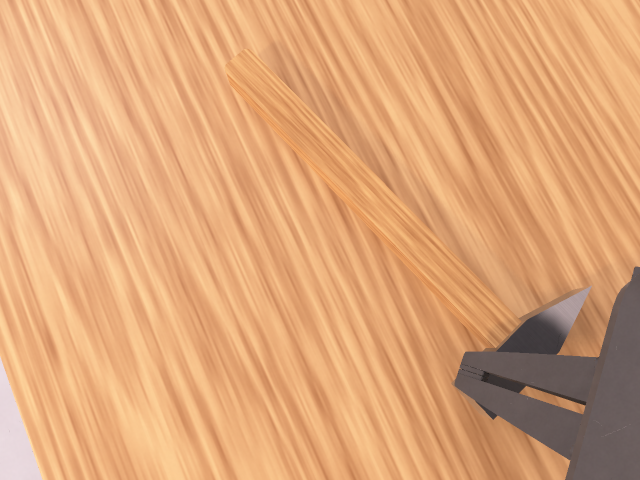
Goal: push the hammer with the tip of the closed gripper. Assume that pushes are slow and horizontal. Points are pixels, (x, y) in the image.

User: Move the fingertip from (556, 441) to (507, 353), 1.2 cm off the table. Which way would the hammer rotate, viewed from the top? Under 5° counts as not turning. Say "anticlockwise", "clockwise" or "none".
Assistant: none

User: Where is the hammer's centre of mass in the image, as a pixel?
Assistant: (493, 330)
